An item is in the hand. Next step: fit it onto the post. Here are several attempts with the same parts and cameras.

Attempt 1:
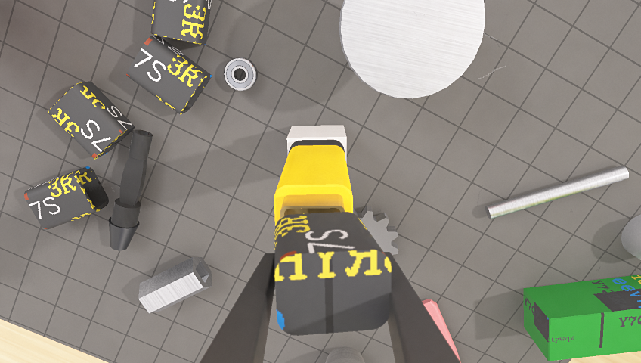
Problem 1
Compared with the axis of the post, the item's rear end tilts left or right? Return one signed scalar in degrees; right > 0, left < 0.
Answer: 6.1
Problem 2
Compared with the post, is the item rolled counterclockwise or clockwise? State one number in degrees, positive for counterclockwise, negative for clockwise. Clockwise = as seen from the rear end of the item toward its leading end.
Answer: 0.0
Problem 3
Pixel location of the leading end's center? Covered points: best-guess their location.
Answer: (319, 244)
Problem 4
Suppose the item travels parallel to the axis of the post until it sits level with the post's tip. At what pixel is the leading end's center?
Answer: (319, 229)
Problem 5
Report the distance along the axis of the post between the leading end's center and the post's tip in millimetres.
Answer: 10.1 mm

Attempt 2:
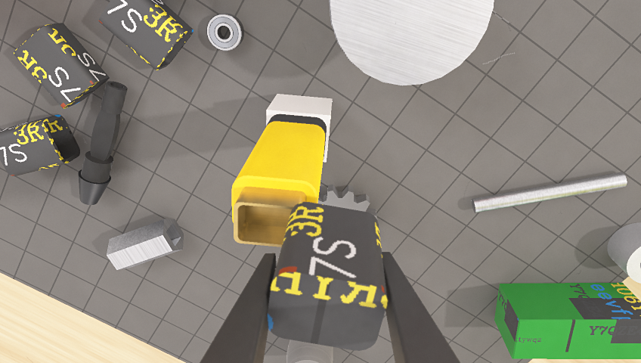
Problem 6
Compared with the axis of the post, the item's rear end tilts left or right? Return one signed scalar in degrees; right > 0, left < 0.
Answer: -0.7
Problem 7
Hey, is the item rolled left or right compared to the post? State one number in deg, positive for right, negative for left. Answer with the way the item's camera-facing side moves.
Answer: 4.7
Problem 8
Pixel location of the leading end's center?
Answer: (331, 234)
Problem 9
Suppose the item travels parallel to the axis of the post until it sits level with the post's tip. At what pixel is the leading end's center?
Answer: (331, 233)
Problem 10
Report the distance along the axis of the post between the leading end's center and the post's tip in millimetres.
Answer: 0.4 mm

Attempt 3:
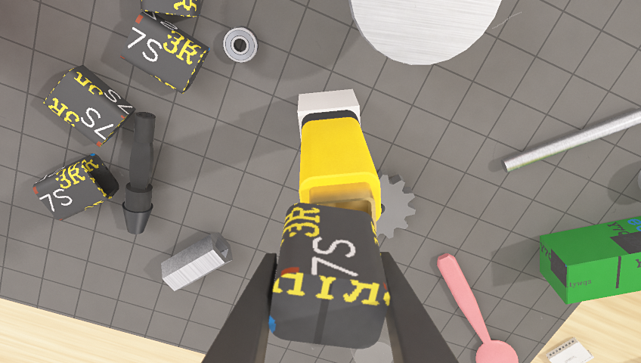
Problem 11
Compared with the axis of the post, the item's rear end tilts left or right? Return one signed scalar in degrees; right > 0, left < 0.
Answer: -1.7
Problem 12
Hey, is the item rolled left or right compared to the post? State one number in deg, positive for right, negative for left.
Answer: 14.1
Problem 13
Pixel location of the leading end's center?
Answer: (327, 234)
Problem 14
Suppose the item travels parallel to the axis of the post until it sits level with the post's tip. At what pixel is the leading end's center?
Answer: (326, 219)
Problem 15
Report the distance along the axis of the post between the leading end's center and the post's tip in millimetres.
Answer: 8.2 mm

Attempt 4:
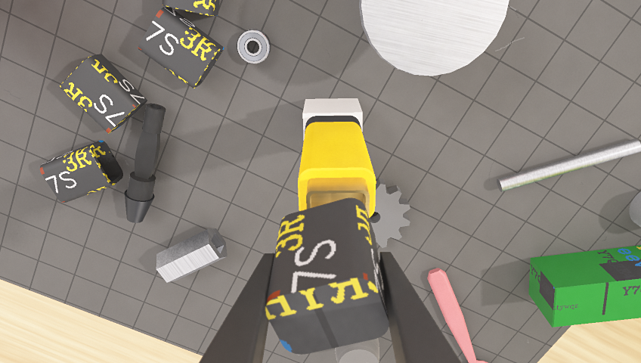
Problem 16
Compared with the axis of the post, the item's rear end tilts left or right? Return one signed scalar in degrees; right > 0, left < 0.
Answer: -0.9
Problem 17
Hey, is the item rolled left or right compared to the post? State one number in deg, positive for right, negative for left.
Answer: -17.6
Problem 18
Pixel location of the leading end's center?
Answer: (327, 231)
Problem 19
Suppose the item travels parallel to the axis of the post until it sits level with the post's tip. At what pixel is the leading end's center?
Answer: (327, 208)
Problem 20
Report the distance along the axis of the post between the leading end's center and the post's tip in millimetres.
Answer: 14.3 mm

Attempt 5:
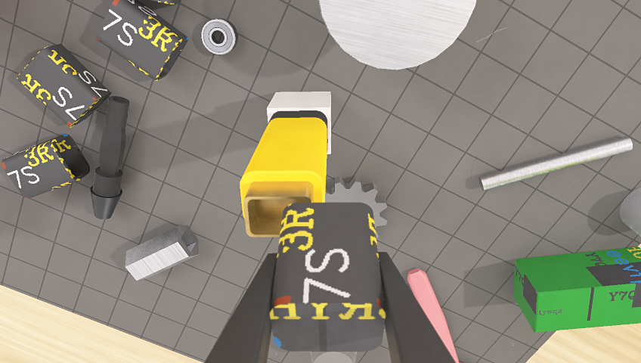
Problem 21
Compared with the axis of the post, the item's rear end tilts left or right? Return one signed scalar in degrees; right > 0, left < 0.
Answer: 2.5
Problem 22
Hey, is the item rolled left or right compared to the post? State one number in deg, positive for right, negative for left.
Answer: 0.0
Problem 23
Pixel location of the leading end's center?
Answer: (328, 226)
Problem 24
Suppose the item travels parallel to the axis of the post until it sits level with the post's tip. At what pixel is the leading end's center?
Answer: (328, 217)
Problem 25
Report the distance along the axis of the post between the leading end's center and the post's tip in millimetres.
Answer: 4.8 mm

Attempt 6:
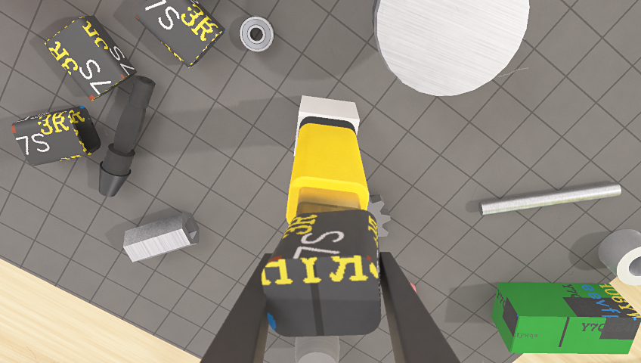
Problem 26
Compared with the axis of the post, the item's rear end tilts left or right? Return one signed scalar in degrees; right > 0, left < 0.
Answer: -6.3
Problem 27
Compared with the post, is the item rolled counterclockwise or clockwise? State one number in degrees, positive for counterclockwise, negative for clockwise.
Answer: 14.7
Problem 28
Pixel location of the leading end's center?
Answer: (334, 241)
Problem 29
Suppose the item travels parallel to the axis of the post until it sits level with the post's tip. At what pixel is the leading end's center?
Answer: (334, 225)
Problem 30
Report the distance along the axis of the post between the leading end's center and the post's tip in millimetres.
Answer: 9.2 mm

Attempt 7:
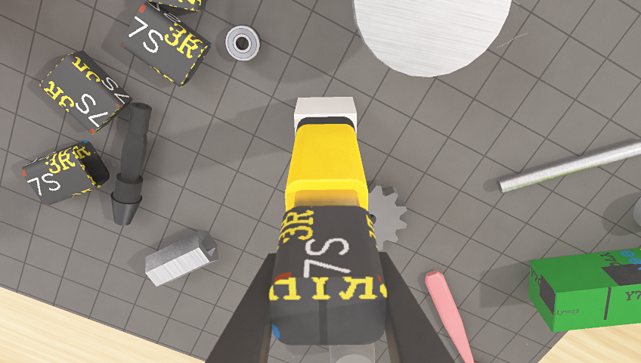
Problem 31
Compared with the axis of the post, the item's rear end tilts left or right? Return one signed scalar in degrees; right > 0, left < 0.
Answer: 0.0
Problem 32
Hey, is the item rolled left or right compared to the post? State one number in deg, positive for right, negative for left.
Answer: 0.0
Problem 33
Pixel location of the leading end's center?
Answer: (327, 234)
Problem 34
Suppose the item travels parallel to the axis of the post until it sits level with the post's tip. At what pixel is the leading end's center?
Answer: (326, 225)
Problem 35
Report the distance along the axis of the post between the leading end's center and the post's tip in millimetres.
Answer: 4.9 mm

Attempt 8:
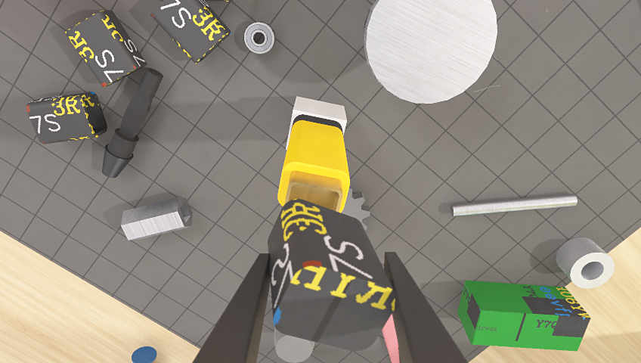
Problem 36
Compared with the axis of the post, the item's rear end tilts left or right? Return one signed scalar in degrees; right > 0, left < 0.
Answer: 8.7
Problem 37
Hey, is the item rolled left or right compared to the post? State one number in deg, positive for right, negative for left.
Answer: 13.1
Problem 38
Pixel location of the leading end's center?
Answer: (315, 235)
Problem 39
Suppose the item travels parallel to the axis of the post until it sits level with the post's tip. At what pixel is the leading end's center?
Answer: (316, 189)
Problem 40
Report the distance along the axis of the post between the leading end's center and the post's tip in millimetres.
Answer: 31.2 mm
